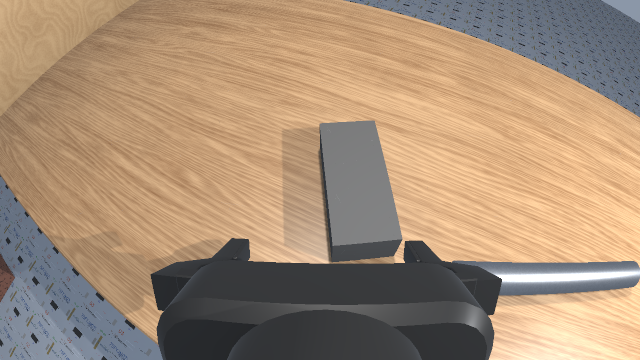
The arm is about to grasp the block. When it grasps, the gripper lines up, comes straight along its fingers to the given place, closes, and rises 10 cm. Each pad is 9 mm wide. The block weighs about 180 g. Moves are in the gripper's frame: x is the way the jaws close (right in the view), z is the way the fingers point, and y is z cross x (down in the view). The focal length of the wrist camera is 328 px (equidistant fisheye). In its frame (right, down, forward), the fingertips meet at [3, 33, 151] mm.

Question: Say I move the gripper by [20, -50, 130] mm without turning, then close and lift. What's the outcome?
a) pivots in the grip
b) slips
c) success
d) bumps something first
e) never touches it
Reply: e

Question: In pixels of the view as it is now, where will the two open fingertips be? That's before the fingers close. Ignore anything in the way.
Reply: [308, 131] and [396, 132]
